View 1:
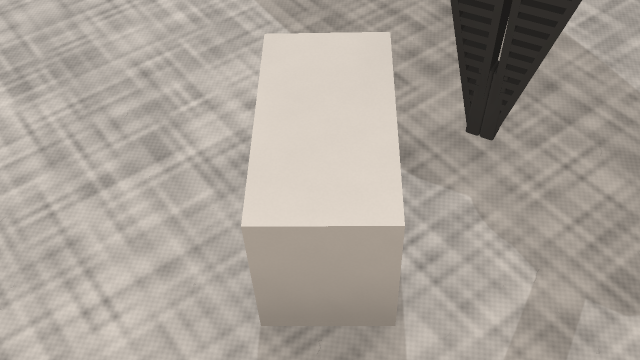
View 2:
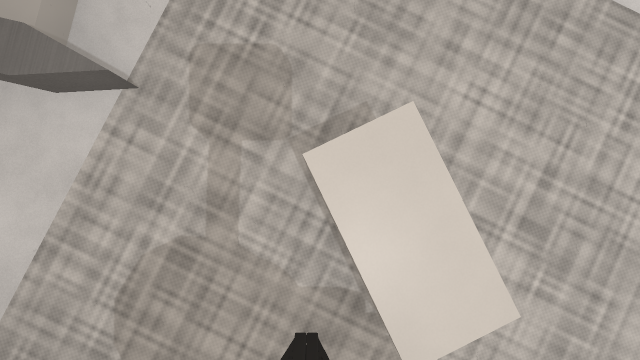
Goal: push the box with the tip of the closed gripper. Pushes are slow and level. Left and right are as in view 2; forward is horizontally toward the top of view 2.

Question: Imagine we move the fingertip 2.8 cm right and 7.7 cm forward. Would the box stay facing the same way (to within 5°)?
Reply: No.
